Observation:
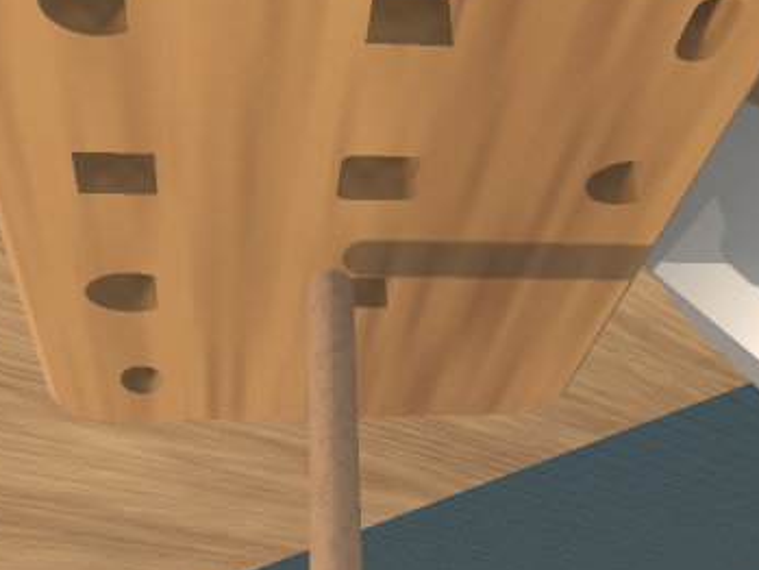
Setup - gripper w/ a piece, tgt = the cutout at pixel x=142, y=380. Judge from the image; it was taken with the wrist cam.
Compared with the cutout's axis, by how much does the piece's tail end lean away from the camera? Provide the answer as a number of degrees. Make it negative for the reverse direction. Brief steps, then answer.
If it were straight, the piece would be seen about 64° from end-on
It's seen about 64° from end-on
Its tail end leans 64 - 64 = 0°
Final answer: 0

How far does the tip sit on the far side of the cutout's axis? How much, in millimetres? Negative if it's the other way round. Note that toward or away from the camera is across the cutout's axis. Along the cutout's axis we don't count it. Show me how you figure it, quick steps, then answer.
Tip at (331, 287), cutout at (142, 380)
Gap along the axis ≈ 3.5 mm
Pushed straight in, it lands at (330, 258)
Its miss has a component of 121.5 px toward the camera
Scale that way ≈ 3.55 px/mm
Offset = 121.5 / 3.55 = 34.2 mm
Final answer: -34.2

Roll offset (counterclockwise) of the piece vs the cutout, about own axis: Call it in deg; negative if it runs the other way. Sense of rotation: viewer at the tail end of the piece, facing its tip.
+5
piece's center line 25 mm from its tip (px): (335, 528)
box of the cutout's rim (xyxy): [120, 366, 164, 393]
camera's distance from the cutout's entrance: 16.0 cm
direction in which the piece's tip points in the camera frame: [-0.08, -0.79, 0.60]
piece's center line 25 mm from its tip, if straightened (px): (334, 528)
